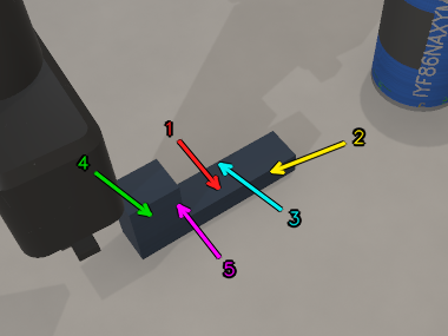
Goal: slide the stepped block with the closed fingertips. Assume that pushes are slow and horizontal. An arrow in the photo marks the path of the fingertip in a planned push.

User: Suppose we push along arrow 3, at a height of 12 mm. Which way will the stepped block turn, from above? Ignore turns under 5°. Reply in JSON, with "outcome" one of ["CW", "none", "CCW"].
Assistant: {"outcome": "CCW"}
